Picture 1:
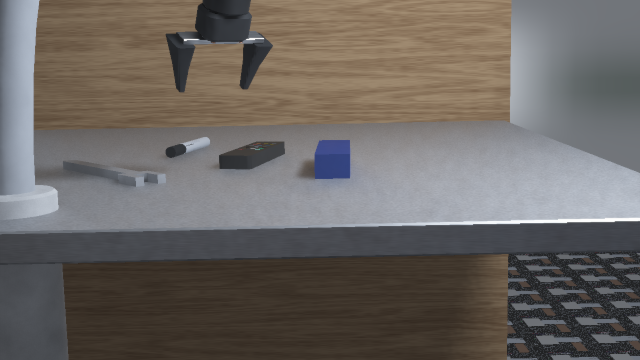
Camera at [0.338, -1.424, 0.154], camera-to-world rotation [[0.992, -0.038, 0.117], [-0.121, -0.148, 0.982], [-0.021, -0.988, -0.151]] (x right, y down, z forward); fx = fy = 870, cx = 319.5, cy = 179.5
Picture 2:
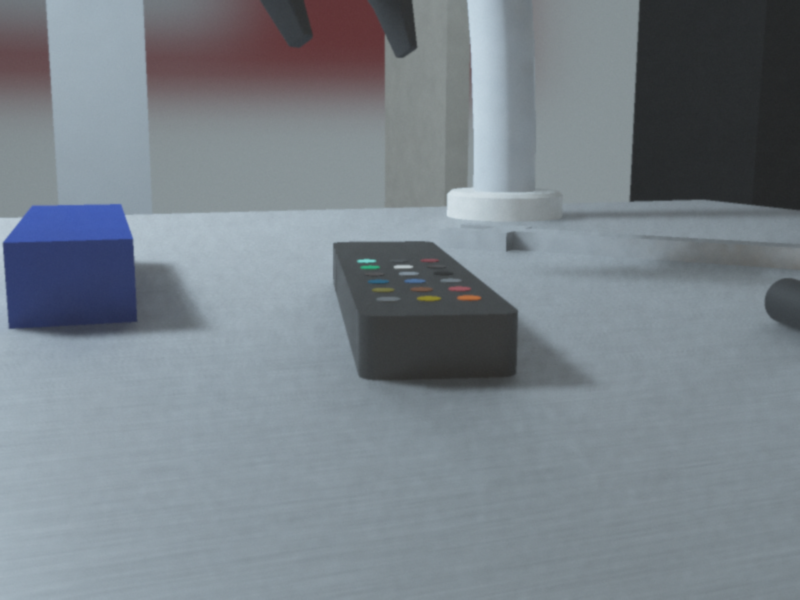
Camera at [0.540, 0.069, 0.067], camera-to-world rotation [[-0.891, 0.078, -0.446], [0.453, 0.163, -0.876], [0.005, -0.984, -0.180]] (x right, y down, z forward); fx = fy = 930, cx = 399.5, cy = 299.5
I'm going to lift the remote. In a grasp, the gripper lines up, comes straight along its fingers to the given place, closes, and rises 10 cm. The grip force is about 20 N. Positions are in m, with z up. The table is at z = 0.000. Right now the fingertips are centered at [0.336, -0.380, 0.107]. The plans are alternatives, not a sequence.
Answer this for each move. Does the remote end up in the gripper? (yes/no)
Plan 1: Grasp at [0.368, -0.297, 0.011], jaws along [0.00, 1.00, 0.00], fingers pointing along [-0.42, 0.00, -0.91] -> no
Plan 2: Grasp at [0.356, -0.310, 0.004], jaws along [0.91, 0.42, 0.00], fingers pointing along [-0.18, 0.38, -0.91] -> no
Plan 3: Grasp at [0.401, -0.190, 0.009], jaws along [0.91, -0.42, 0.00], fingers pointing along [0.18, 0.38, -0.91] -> yes
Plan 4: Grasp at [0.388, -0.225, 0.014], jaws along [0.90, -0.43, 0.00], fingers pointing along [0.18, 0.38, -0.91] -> yes
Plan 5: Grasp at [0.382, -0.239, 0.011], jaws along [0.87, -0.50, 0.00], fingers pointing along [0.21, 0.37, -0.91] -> yes
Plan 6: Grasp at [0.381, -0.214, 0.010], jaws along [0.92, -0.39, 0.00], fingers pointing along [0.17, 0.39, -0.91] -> yes
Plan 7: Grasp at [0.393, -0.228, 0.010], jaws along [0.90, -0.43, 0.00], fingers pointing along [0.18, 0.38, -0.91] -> yes
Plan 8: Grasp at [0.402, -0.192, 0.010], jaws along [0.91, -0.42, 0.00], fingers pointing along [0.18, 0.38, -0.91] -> yes
